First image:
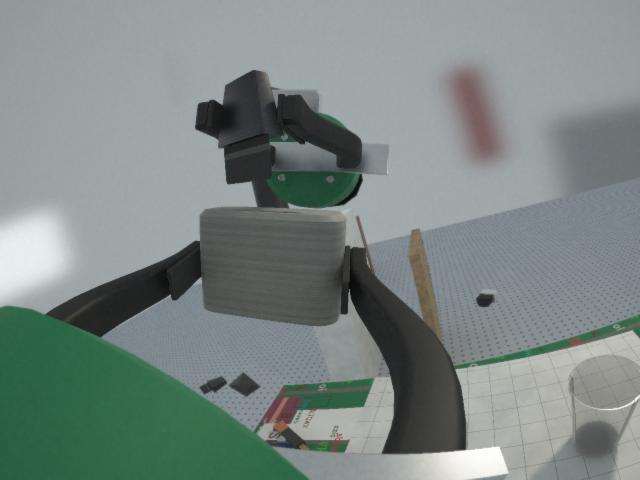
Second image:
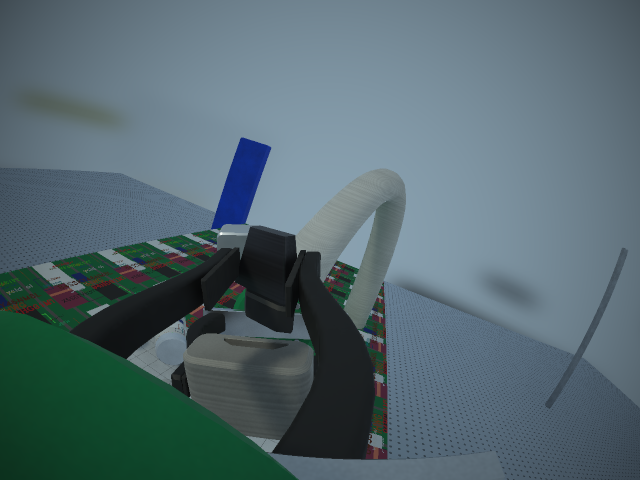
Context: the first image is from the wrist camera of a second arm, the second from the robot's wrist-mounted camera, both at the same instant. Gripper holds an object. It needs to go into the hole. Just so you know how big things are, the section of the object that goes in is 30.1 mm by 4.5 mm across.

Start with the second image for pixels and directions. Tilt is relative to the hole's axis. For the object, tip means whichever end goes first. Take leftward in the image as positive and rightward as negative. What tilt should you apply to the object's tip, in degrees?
-6°
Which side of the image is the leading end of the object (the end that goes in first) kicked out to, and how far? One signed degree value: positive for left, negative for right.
6°
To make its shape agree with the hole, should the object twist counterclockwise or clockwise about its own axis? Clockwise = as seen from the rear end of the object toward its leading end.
Counterclockwise
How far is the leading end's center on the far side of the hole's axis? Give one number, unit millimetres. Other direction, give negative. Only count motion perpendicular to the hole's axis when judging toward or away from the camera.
-1.3
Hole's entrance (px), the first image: [263, 211]
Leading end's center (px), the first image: [251, 181]
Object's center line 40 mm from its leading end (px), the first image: [245, 82]
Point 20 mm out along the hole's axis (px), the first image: [264, 159]
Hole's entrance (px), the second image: [253, 343]
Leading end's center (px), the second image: [263, 322]
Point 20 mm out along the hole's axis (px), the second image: [251, 304]
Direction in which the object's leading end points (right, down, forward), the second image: [-0.14, 0.97, 0.21]
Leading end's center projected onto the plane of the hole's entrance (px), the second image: [264, 344]
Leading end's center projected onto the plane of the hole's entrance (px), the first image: [250, 210]
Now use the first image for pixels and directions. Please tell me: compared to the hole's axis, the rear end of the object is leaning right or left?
Left
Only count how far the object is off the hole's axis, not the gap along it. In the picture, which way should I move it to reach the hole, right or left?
right
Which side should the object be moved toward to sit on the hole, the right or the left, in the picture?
right
